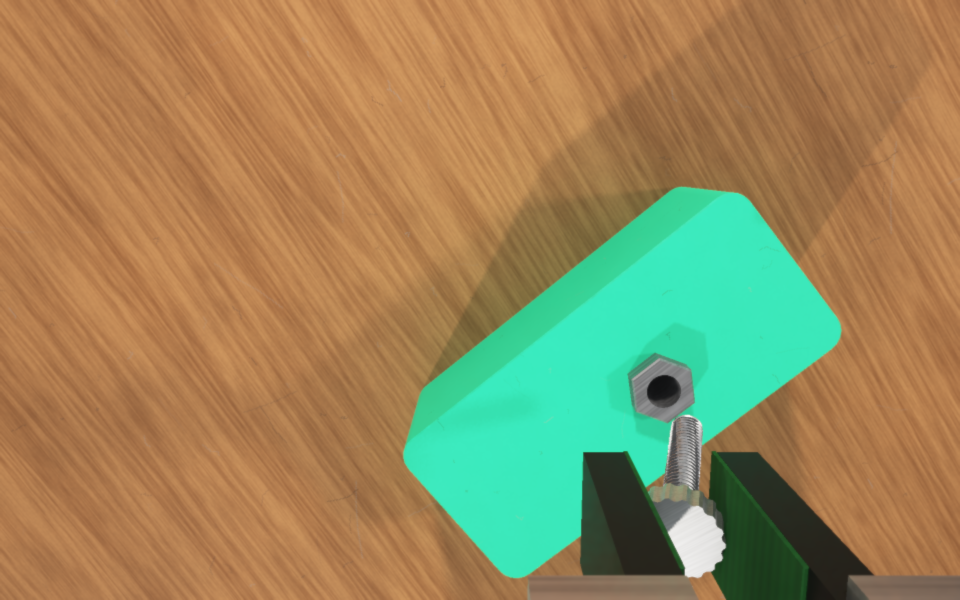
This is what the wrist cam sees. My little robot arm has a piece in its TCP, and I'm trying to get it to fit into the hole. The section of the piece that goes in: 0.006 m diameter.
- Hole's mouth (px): (663, 391)
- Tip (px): (687, 427)
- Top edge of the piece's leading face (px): (687, 414)
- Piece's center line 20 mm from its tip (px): (680, 485)
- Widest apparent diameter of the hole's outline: 35 px
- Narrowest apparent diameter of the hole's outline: 32 px
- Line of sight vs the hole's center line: 22°
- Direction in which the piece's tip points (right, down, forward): [0.30, -0.33, 0.90]
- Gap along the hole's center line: 20.7 mm
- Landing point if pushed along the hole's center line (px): (661, 394)
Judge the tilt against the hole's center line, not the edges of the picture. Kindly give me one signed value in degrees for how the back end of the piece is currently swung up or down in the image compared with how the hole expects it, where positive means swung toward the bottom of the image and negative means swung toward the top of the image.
+9°
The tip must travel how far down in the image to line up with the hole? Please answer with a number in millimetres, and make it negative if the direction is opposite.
-0.6
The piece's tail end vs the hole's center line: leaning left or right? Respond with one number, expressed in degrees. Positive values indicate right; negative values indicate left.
-18
